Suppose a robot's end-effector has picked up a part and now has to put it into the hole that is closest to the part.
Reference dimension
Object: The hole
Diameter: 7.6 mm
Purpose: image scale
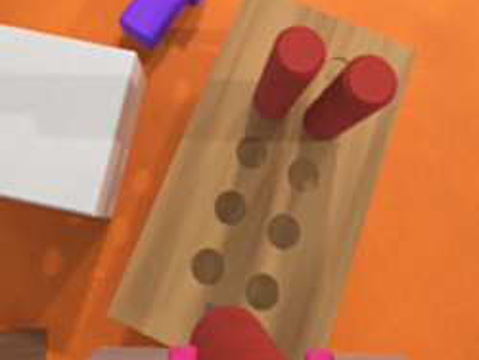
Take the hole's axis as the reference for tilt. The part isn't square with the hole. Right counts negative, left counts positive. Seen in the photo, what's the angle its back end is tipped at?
-3.3°
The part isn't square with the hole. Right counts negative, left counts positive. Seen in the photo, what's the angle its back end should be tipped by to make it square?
3.3°
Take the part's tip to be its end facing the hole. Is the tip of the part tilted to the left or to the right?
The tip is tilted to the left.
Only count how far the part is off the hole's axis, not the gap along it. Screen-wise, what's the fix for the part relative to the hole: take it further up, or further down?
Take it further up on the screen.
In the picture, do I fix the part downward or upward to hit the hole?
Fix it upward in the picture.
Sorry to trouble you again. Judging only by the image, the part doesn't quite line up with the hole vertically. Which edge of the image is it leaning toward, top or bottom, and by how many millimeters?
Bottom, 4 mm
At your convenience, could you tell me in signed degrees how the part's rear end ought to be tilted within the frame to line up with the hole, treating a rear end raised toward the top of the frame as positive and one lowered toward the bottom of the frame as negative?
+2.5°
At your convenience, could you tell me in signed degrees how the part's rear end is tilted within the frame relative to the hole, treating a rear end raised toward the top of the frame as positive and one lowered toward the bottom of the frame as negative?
-2.5°
